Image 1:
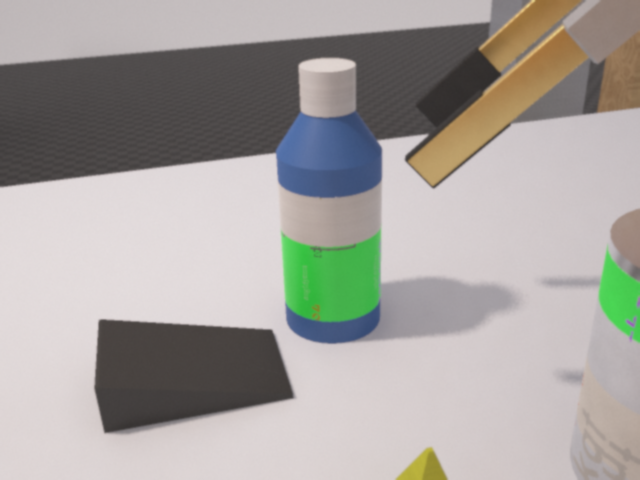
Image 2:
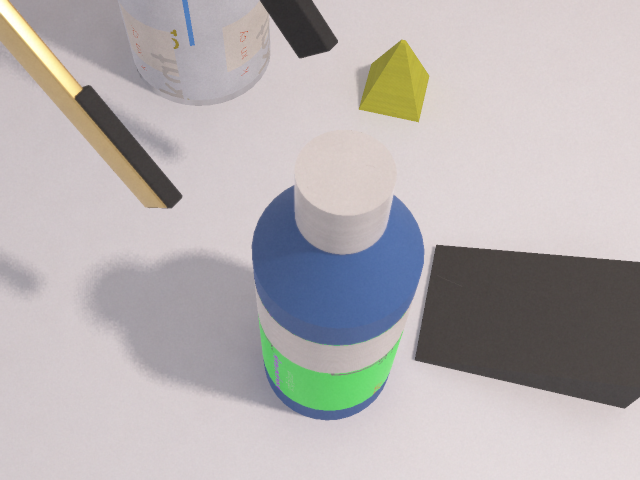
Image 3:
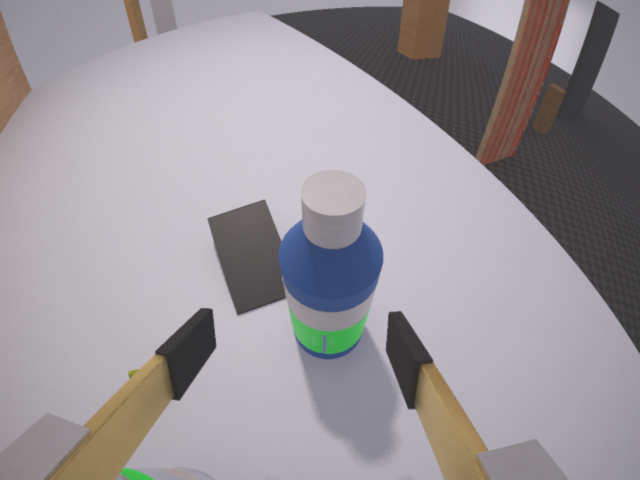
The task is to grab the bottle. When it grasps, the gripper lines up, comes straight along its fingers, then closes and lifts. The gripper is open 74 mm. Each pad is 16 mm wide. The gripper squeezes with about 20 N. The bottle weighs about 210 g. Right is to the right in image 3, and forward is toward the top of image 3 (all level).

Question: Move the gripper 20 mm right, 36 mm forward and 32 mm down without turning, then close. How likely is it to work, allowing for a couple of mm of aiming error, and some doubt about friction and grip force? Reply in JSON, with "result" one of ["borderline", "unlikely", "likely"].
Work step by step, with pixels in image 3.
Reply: Open fingertips: (274, 291) and (404, 291)
Their height above the table: 84 mm
Way in: clear.
The fingers overlap it by 26 mm from their tips.
Width at the pads: 53 mm
Once gripped, the pads press on it about 15° from head-on.
Weight: about 210 g
Center of mass: (329, 290)
The pads can hold that.
Answer: {"result": "likely"}

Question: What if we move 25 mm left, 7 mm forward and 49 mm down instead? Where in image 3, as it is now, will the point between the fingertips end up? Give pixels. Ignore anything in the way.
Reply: (260, 350)

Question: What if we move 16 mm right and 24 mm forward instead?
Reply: (336, 283)

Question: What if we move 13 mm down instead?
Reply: (301, 342)

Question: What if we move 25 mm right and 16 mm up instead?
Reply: (363, 317)

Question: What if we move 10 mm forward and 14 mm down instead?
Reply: (301, 324)

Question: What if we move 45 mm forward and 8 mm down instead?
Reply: (303, 254)

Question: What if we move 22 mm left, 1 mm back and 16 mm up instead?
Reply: (238, 318)

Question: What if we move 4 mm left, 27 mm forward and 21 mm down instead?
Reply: (295, 297)
